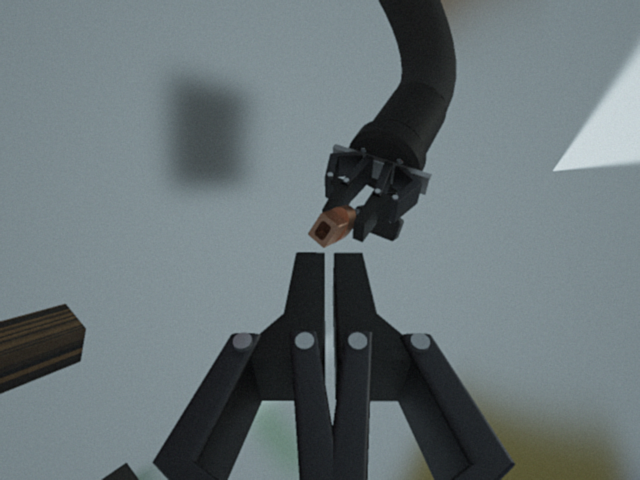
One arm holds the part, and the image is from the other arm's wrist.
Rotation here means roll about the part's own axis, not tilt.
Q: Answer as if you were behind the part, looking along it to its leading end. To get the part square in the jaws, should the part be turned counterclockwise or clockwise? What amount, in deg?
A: 17.5° clockwise
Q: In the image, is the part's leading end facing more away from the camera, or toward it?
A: toward
